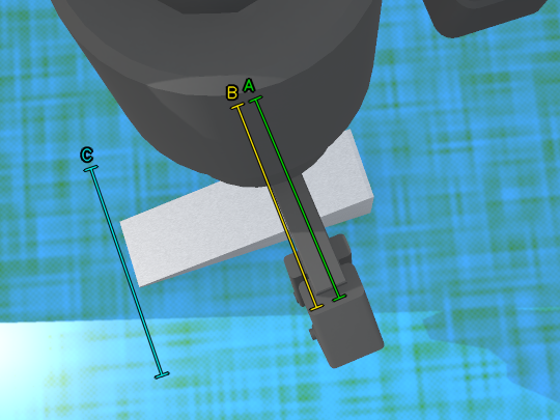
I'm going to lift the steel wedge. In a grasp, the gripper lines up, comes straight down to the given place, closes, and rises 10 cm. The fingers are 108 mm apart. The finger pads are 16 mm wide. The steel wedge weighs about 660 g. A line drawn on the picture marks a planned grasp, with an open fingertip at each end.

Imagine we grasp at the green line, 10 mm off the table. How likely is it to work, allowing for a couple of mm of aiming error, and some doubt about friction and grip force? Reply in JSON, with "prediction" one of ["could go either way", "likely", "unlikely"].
{"prediction": "likely"}
